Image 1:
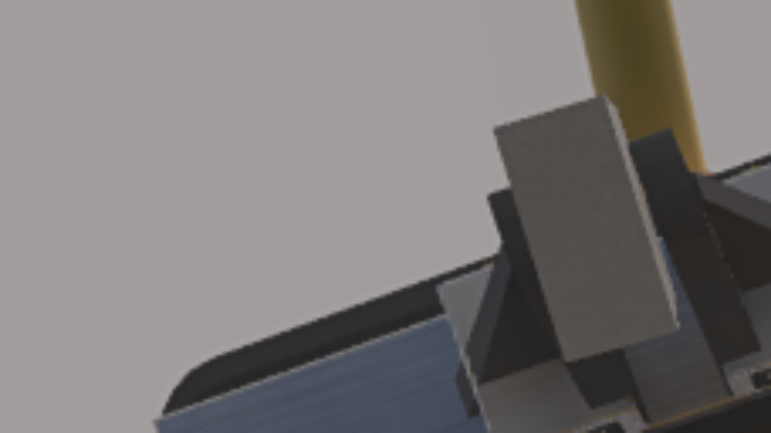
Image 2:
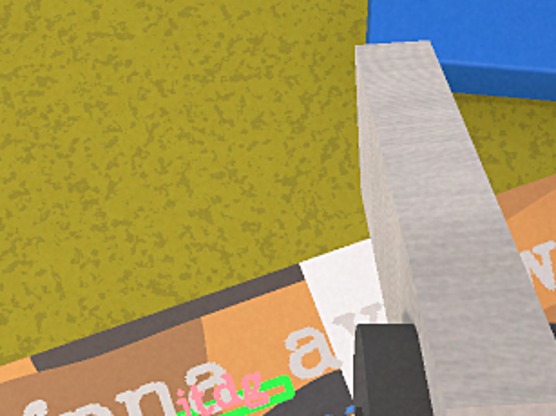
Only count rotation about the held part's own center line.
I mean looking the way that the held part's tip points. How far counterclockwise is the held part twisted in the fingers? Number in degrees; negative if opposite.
4
